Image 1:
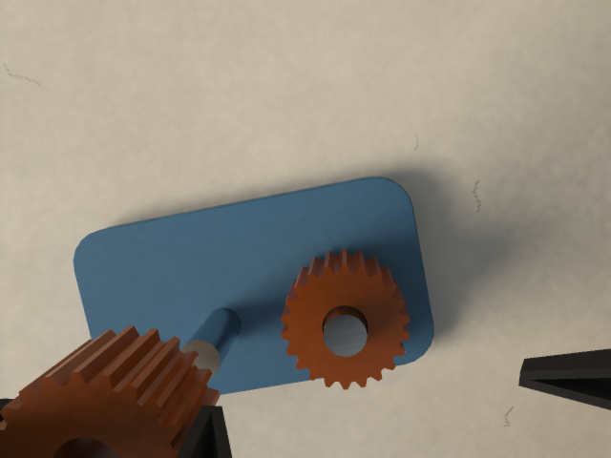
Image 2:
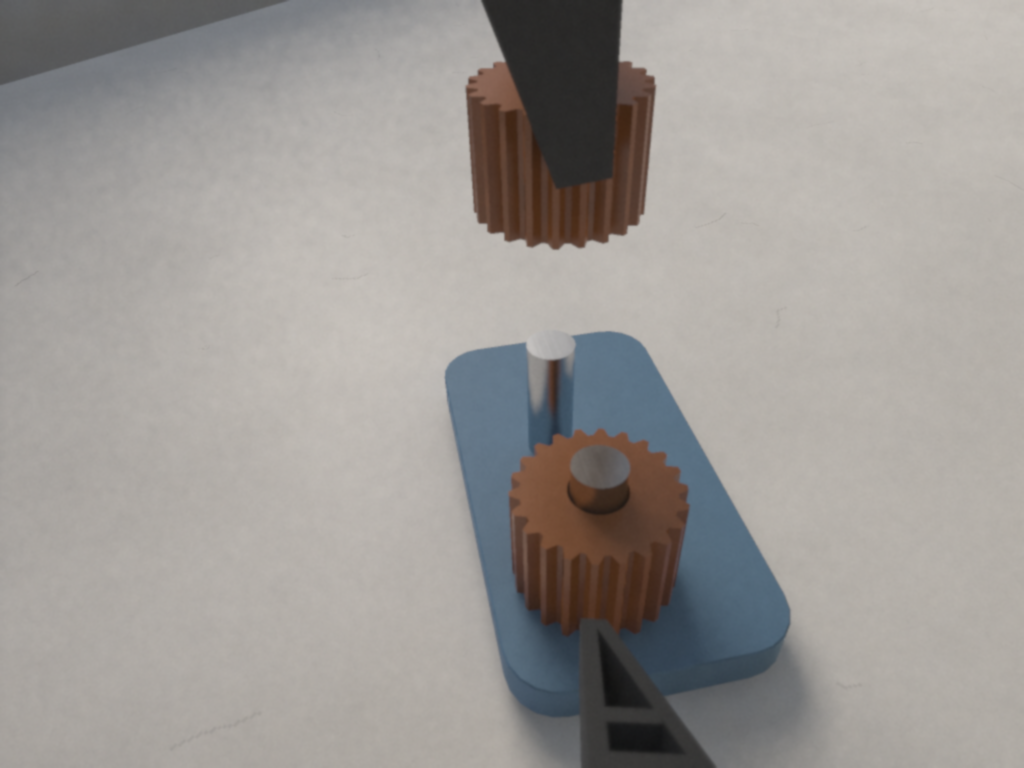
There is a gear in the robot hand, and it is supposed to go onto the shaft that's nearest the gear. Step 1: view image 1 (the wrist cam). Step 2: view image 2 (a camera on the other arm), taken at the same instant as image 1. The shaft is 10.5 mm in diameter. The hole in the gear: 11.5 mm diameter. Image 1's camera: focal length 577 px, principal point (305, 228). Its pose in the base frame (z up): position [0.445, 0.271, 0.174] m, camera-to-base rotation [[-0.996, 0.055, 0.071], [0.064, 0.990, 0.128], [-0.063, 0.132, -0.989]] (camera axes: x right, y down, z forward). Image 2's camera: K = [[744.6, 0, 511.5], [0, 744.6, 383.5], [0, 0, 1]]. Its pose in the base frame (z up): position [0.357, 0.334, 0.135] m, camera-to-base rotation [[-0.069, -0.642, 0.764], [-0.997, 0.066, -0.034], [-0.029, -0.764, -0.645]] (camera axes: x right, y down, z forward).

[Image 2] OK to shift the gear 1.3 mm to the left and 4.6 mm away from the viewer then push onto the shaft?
No. That move goes the wrong way. Shift the gear 1.3 mm to the left and 4.6 mm toward the viewer. Then push it straight on.

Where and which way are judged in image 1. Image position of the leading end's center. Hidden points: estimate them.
(139, 406)

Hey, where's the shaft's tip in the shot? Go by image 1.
(199, 360)

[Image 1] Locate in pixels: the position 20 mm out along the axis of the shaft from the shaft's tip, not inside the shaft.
(176, 394)

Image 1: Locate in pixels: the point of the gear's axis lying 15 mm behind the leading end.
(108, 445)

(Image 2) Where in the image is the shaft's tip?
(550, 344)

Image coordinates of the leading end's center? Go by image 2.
(558, 206)

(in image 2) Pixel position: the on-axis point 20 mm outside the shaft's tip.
(551, 262)

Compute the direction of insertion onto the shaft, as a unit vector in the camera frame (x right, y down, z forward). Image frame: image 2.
[0.03, 0.76, 0.64]

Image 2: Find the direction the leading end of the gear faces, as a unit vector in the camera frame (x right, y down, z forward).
[0.03, 0.76, 0.64]

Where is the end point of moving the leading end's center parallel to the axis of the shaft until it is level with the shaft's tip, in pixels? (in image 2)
(557, 331)

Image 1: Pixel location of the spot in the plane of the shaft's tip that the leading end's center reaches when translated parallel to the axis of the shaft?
(180, 354)

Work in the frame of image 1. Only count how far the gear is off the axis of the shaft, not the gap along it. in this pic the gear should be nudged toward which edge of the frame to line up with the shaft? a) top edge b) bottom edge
b

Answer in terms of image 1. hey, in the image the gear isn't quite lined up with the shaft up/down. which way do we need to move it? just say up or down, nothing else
down

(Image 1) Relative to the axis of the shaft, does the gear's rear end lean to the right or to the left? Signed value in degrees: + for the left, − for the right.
0
